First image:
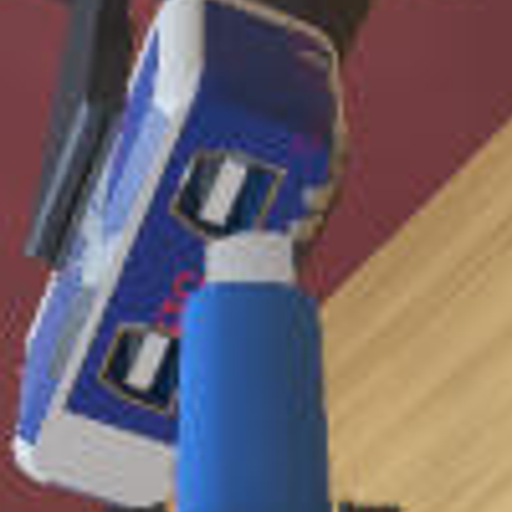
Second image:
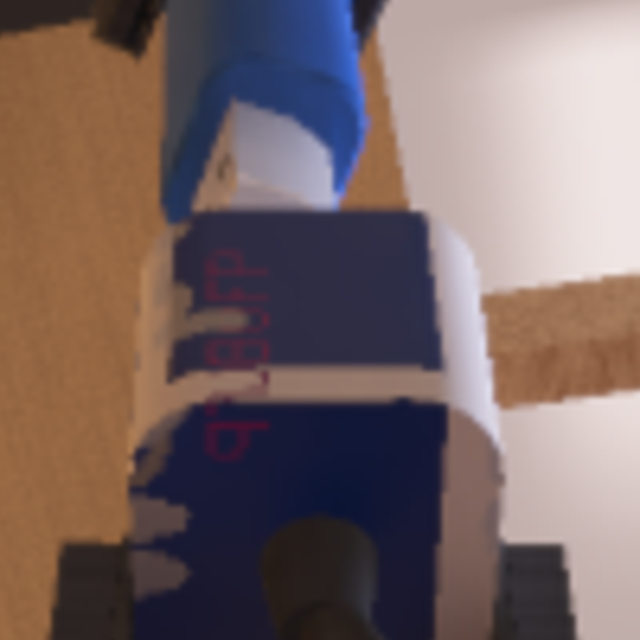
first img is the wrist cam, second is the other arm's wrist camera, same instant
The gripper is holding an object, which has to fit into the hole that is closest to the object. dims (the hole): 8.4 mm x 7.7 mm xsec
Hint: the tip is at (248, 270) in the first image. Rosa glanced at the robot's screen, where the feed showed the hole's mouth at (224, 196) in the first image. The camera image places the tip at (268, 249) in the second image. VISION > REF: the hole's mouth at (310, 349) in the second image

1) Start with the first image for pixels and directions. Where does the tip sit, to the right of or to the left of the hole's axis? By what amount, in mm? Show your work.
Tip at (248, 270), hole at (224, 196)
Gap along the axis ≈ 11.8 mm
Pushed straight in, it lands at (246, 206)
Its miss has a component of 22.2 px right
Scale that way ≈ 10.61 px/mm
Offset = 22.2 / 10.61 = 2.1 mm
Final answer: right, 2.1 mm
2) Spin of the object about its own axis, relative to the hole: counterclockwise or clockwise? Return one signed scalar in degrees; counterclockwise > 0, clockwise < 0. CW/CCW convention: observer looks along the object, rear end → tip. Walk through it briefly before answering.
Across its tip, its midline runs from (207, 268) to (288, 271)
Matched to the hole, that would run from (210, 256) to (285, 283)
So it's rolled about 20° counterclockwise
Final answer: 20
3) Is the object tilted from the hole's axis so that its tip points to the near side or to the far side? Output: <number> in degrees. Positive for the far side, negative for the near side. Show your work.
If it were straight, the object would be seen about 30° from end-on
It's seen about 34° from end-on
Its rear end leans 34 - 30 = 4° to the far side, so its tip points to the near side
Final answer: -4
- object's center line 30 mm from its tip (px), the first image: (251, 488)
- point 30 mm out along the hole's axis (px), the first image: (225, 372)
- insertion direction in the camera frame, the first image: [0.00, -0.67, 0.74]
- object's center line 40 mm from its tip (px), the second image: (252, 14)
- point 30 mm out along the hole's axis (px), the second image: (300, 112)
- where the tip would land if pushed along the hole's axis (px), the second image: (270, 350)
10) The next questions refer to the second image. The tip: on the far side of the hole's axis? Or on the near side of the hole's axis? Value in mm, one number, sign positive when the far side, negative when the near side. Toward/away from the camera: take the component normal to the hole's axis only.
0.0
